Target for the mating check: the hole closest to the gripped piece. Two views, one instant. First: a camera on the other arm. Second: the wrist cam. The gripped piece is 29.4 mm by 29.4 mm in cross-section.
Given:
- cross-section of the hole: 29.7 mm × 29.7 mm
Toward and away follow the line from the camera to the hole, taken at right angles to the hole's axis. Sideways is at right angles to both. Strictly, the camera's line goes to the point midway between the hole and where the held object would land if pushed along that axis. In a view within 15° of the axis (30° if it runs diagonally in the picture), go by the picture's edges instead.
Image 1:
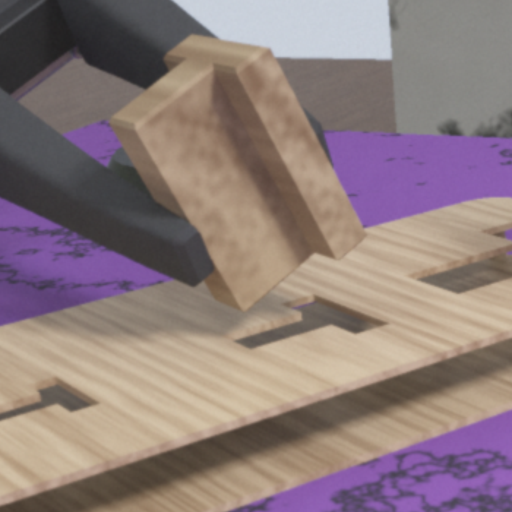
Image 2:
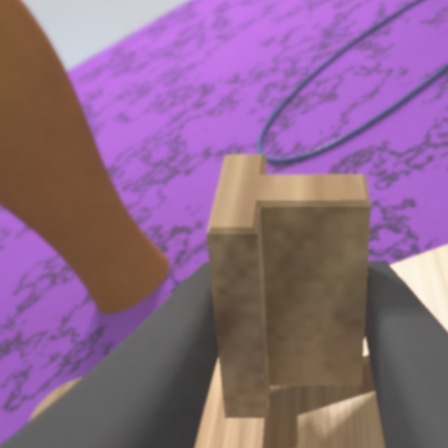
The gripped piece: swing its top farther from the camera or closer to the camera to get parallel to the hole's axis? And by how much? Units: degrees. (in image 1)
14° farther
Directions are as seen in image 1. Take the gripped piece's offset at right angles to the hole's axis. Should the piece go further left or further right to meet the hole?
right
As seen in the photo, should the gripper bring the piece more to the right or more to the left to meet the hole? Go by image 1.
It should bring it more to the right.
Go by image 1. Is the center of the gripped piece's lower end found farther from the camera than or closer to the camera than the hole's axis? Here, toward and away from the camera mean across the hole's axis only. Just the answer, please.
farther
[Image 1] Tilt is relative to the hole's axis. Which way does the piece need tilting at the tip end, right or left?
Left
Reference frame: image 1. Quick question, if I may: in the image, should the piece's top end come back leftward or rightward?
It should come back 21° rightward.
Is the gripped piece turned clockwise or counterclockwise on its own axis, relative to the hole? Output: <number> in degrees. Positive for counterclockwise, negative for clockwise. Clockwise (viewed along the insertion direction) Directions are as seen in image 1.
0
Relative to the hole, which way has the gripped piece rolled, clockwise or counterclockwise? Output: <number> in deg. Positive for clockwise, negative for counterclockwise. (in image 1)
0
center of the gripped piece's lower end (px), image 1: (280,266)
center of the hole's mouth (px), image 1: (294,325)
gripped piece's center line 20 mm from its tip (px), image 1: (239,192)
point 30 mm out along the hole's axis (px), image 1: (281,189)
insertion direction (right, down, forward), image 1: [0.08, 0.93, 0.37]
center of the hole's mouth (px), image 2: (319,389)
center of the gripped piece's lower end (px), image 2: (296,368)
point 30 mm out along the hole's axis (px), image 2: (263,302)
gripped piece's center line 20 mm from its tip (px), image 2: (294,301)
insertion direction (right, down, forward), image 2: [0.42, 0.78, 0.46]
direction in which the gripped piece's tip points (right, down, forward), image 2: [0.01, 0.86, 0.50]
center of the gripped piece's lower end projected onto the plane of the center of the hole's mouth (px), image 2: (318,402)
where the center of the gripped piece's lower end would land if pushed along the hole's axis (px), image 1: (286,320)
